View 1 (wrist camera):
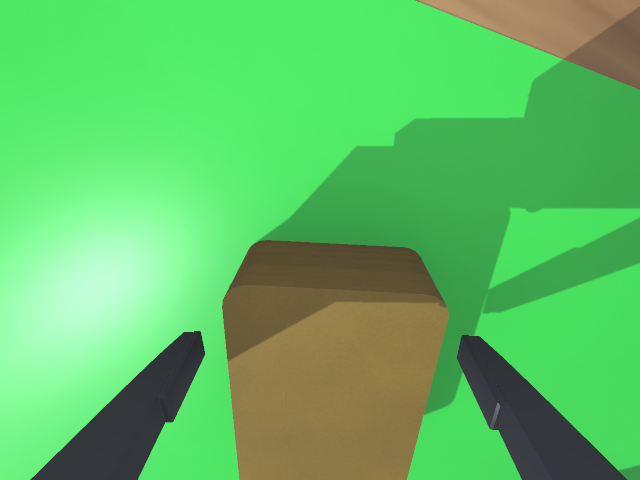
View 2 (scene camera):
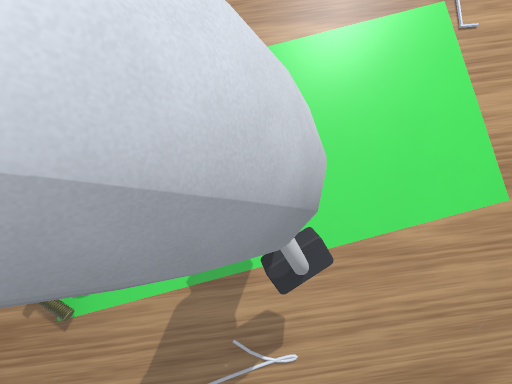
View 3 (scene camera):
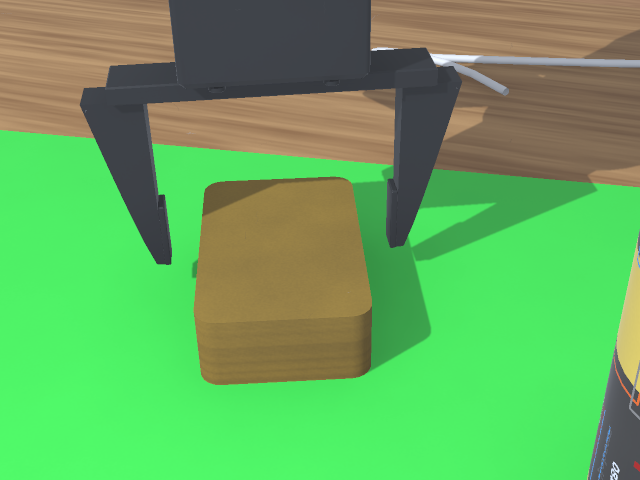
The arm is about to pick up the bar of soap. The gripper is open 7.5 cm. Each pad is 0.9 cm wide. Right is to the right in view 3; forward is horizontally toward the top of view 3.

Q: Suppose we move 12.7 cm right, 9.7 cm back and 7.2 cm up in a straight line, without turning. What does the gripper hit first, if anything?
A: The bar of soap
